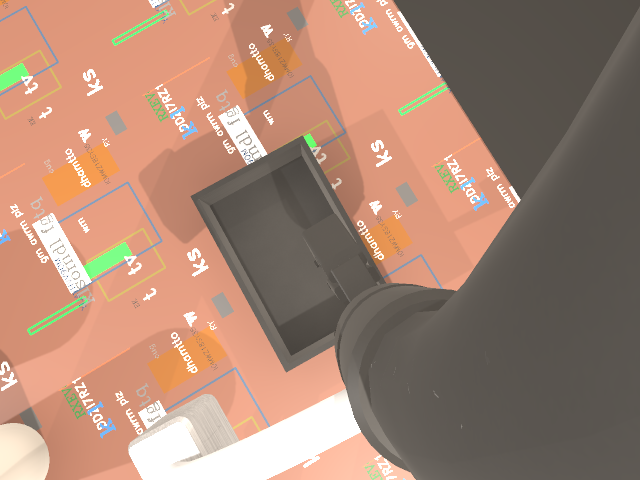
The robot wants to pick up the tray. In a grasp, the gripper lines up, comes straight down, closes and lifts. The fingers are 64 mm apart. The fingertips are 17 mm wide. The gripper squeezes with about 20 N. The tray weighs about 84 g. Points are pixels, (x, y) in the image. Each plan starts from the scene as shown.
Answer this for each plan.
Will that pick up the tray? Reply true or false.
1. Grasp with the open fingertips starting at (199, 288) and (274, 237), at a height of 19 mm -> true
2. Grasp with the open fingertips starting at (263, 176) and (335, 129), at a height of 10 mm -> false
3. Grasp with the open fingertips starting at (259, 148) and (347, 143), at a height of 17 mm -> false
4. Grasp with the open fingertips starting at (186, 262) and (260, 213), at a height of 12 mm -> true
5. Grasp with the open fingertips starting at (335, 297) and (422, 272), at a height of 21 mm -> true
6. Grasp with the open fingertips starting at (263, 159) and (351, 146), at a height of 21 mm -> false
